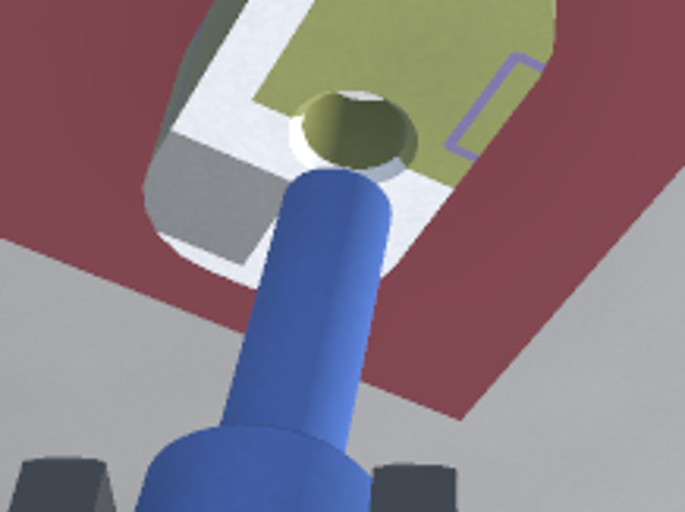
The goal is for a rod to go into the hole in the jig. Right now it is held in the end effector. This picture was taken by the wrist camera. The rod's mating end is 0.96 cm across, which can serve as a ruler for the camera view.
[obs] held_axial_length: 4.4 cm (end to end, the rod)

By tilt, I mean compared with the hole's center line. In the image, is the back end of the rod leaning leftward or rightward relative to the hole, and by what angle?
Leftward, 3°
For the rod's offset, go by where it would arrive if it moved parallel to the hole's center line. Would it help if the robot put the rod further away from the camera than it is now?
Yes
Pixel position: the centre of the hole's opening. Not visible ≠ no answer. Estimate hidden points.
(353, 138)
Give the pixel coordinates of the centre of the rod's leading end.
(337, 208)
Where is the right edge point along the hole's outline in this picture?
(405, 147)
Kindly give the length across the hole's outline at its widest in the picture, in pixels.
106
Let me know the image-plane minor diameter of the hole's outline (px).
78
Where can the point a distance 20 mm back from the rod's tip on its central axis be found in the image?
(294, 390)
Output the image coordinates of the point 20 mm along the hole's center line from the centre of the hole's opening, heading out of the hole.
(326, 299)
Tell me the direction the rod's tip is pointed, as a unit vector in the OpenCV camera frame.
[0.10, -0.57, 0.81]
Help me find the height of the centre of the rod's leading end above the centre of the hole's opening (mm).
12.3
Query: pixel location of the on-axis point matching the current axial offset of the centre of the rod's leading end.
(337, 233)
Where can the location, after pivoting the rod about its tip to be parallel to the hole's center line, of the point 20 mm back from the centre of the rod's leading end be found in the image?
(305, 392)
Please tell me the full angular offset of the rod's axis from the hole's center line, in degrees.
3
